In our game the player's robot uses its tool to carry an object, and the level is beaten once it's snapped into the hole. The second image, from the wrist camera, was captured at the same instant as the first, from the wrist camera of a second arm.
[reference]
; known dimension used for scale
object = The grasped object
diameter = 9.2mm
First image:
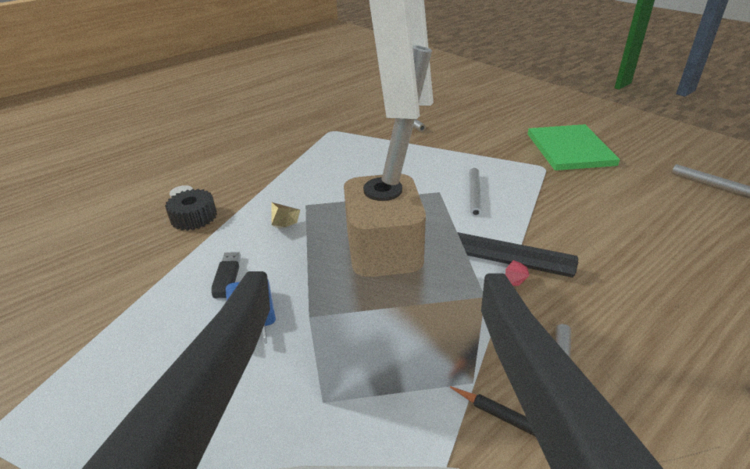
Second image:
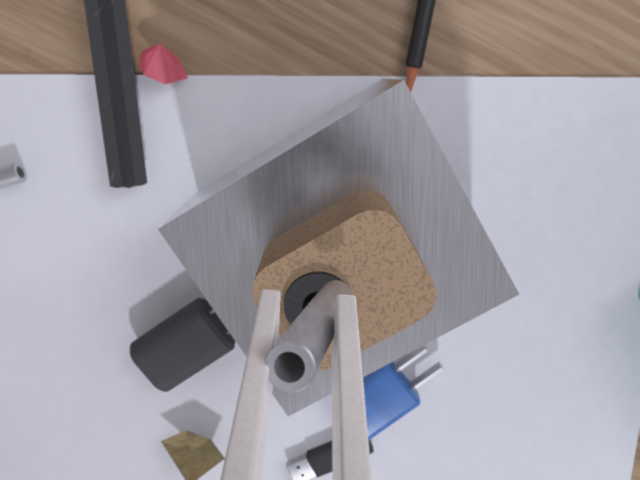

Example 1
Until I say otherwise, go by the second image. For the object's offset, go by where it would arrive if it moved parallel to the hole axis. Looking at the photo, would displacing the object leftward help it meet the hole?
Yes
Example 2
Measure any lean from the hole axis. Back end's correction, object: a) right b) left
a
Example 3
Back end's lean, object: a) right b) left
b
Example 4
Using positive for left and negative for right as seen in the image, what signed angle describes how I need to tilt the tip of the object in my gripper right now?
8°
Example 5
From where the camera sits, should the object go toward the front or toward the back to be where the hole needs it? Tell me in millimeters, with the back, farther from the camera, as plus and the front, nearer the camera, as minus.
+6.5 mm
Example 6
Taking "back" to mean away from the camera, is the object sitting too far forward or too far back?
too far forward
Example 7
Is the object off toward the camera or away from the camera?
toward the camera
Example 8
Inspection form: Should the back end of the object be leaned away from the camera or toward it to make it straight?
The back end should be leaned 11° away from the camera.
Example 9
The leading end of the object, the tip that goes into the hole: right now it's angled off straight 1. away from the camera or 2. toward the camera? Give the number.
1
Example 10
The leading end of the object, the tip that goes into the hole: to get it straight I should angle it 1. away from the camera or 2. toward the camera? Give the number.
2
